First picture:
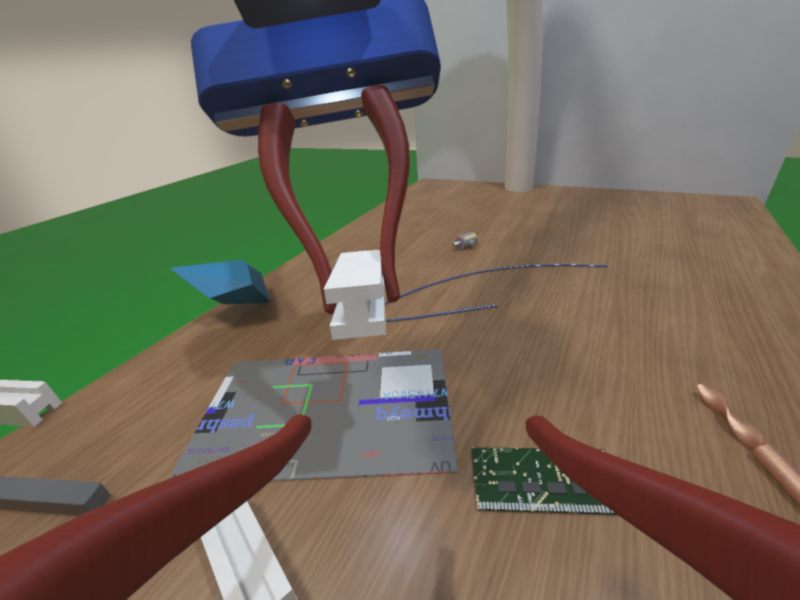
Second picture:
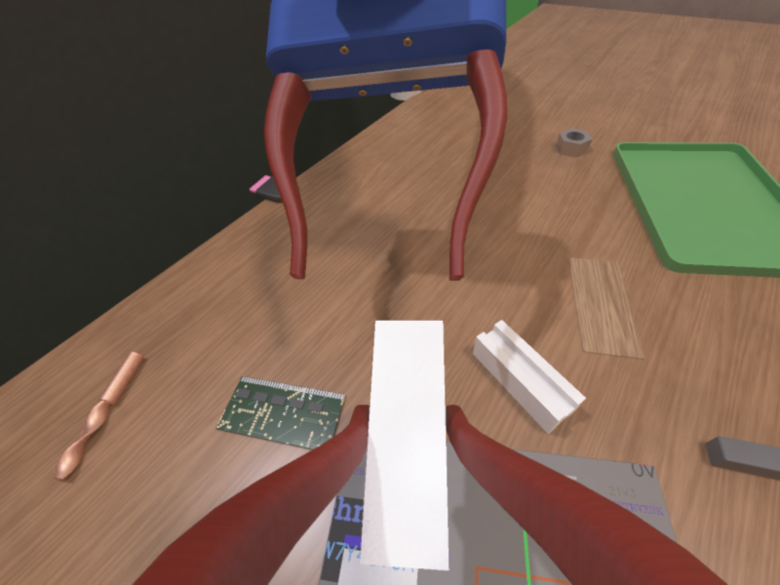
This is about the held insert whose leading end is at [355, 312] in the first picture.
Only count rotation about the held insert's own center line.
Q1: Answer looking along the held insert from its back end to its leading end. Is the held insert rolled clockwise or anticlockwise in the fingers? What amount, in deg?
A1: 5° anticlockwise
